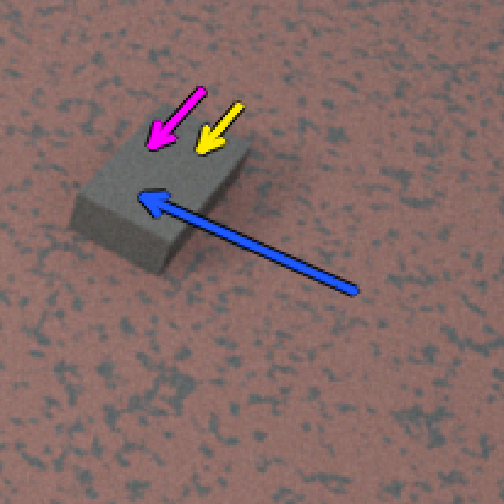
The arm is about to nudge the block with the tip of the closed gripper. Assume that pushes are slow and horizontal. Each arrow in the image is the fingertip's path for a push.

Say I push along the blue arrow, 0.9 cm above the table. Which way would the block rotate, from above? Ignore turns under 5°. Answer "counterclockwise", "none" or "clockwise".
clockwise
